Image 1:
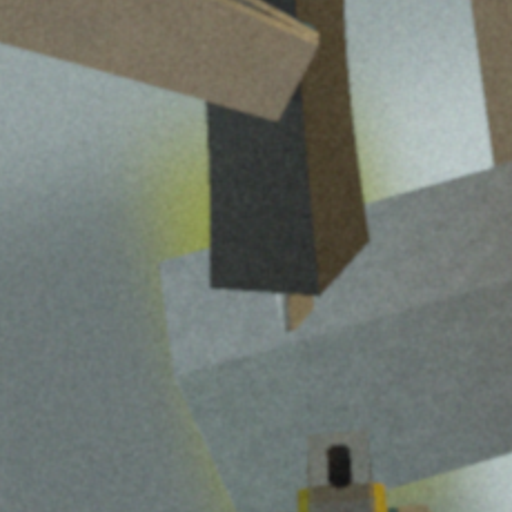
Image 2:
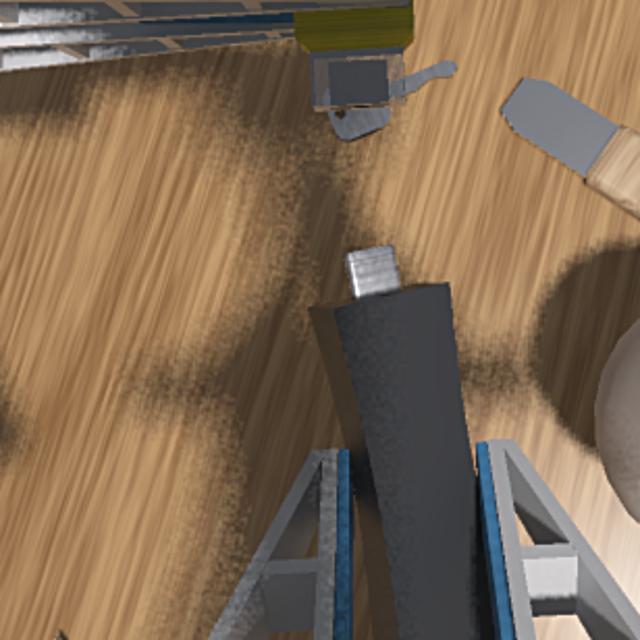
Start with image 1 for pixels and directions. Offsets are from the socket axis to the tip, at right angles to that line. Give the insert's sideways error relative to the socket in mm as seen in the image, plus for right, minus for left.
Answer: -3 mm
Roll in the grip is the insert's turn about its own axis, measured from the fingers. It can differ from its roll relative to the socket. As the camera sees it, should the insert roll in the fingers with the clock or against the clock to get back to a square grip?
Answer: against the clock
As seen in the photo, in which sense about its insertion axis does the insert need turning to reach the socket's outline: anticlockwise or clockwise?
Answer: anticlockwise
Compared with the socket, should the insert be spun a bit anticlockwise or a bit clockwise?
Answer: anticlockwise
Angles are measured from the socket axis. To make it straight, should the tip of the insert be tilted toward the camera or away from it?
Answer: The tip should be tilted 8° away from the camera.
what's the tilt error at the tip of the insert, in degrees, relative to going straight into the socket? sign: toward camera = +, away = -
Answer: +8°
